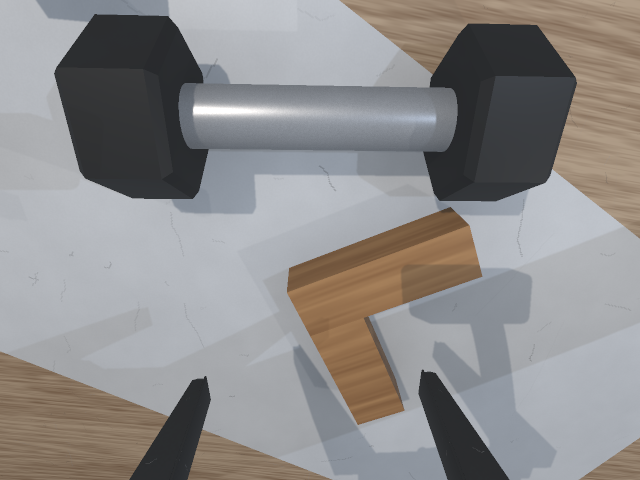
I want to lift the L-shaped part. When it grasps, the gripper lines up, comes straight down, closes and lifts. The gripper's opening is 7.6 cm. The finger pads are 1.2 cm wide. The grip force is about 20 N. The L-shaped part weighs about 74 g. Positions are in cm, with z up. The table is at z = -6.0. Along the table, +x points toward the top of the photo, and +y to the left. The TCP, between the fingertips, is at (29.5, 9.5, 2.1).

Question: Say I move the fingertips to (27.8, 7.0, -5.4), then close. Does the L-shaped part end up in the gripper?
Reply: Yes.

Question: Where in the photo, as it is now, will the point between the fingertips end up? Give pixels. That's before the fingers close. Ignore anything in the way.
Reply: (356, 302)

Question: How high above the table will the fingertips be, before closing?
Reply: 0.6 cm
